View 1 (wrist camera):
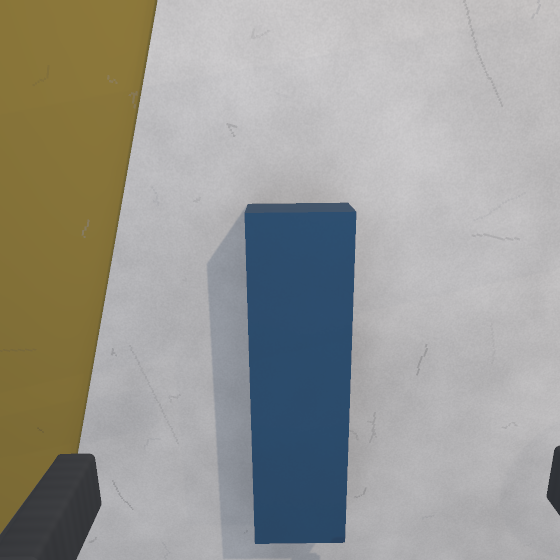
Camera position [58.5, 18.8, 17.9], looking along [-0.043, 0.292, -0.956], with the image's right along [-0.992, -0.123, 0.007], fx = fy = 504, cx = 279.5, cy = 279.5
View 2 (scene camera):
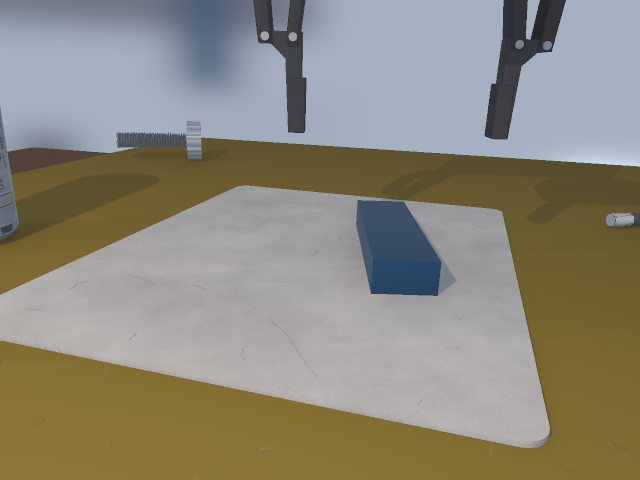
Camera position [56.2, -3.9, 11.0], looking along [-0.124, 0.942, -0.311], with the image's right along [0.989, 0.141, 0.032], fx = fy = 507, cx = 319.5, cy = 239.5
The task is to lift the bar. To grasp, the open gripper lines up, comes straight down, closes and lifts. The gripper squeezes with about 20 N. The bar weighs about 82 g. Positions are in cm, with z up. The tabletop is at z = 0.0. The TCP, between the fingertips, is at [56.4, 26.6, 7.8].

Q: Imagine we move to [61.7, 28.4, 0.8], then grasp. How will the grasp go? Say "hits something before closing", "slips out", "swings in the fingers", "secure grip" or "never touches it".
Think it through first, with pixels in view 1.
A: Open fingertips: [19, 381] and [304, 376]
Their height above the table: 0.8 cm
Way in: a finger hits the bar at [329, 373].
Answer: hits something before closing
